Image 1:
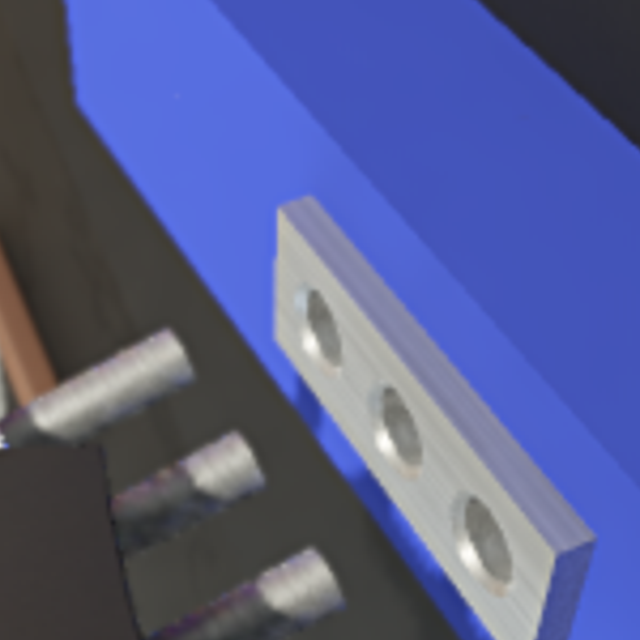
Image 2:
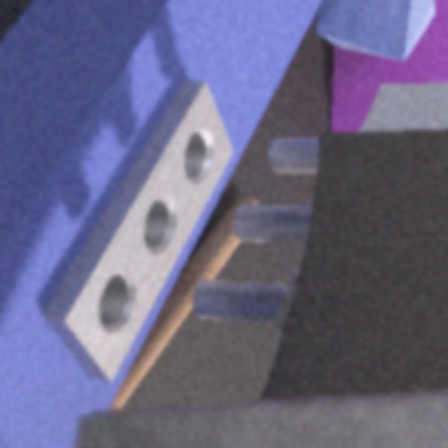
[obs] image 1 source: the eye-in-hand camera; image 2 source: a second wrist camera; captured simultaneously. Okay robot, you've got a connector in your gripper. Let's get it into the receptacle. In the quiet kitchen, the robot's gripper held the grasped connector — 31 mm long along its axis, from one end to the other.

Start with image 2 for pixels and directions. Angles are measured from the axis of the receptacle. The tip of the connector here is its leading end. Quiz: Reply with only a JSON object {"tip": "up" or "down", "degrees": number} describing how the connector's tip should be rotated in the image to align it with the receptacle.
{"tip": "up", "degrees": 6}

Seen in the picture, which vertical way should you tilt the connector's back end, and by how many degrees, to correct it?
Down, 6°

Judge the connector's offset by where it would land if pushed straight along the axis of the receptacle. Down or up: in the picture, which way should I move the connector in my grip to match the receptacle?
down

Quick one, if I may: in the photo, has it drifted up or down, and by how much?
Up, 2.1 mm

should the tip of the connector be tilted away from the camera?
no

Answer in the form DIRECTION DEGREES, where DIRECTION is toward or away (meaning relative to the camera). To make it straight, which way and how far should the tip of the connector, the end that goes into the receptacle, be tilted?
toward 10

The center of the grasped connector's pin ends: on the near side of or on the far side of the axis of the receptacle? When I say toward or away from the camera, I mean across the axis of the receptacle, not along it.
Far side

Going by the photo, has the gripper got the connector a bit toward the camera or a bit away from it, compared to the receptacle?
A bit away from the camera, 1.2 mm.

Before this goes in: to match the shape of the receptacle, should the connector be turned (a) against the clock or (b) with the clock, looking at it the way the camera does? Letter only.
a
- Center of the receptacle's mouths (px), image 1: (394, 431)
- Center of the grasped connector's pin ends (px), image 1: (250, 460)
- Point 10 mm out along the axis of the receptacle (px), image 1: (274, 477)
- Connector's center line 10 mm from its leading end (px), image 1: (132, 523)
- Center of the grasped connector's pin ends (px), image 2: (243, 222)
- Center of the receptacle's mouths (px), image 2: (160, 224)
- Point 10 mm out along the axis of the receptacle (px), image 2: (230, 237)
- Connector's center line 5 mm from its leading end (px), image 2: (276, 223)
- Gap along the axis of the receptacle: 10.8 mm
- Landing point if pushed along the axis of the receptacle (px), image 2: (168, 209)
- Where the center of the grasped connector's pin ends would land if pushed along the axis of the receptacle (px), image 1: (378, 411)

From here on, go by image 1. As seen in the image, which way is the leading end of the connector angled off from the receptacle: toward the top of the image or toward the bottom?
top

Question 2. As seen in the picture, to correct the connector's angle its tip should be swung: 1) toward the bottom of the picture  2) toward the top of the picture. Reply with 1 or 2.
1
